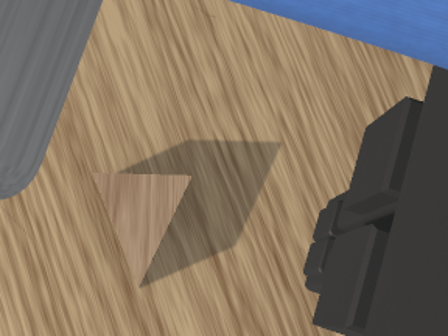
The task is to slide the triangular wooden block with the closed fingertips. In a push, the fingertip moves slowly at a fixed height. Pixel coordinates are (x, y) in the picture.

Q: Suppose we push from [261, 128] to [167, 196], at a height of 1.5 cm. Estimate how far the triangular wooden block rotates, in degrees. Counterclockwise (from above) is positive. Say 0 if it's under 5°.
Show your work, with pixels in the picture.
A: In the picture, it goes mostly left.
The center of mass is at [141, 214].
The push's line passes through the center of mass.
Pushing left, through the center of mass, slides it with almost no turn.
Answer: 0
